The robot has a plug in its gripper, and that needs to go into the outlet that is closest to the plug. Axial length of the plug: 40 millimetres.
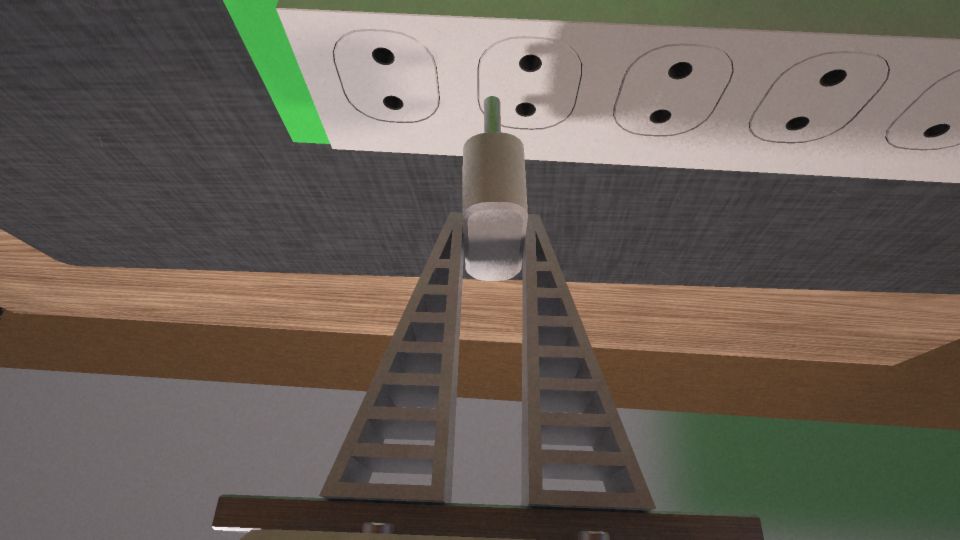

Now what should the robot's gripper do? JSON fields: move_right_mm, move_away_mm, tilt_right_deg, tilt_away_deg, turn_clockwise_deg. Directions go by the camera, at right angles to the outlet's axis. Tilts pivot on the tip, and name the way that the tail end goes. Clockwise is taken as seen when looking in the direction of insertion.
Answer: {"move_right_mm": 9.9, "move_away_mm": 3.7, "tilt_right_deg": -4, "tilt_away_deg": 3, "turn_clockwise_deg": 0}
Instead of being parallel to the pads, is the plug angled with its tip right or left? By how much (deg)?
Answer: 2° left
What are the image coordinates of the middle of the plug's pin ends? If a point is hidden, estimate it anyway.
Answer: (491, 125)
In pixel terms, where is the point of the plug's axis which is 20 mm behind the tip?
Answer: (492, 183)
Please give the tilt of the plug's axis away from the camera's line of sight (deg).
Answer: 47
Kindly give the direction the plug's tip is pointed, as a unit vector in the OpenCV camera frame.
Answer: [-0.01, -0.88, 0.47]
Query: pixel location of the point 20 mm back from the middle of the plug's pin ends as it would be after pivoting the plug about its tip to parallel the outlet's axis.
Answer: (486, 185)
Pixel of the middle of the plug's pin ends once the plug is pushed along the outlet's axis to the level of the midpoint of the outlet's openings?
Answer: (495, 77)
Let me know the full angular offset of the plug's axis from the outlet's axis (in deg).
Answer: 5
